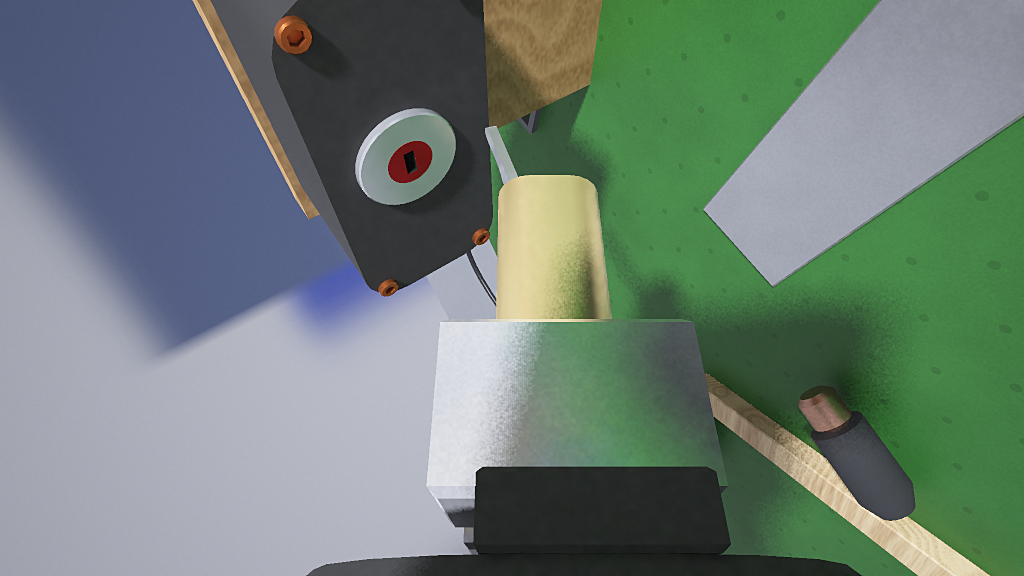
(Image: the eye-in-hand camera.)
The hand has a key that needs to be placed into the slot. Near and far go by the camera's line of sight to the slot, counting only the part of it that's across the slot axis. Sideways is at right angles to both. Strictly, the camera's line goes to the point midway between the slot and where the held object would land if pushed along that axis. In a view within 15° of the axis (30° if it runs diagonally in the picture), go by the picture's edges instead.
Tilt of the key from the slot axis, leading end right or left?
right
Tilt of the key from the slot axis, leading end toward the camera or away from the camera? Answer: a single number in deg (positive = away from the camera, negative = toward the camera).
12.4
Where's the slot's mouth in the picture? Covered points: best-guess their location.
[410, 162]
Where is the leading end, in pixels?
[489, 130]
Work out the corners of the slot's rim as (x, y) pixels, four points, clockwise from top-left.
[403, 154], [413, 150], [417, 169], [407, 174]
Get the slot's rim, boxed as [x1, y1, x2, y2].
[403, 150, 417, 174]
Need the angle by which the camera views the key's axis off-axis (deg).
38.9 degrees
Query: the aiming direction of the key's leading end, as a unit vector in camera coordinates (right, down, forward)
[-0.27, -0.78, 0.57]
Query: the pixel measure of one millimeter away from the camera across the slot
3.0
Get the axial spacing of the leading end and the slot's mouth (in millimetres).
2 mm
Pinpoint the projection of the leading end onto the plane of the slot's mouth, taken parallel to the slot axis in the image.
[484, 124]
